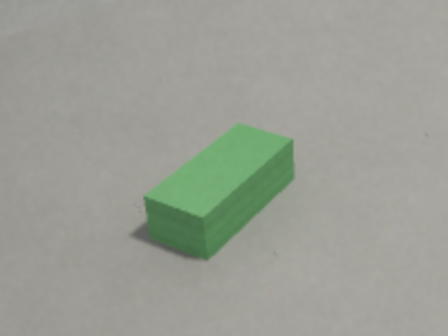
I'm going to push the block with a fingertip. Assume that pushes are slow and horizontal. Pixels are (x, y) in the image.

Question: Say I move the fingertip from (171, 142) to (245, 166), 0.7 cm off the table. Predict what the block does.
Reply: It slides, and turns clockwise by about 20° (seen from above).

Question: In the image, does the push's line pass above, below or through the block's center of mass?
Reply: Above it

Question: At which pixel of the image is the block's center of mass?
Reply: (224, 186)
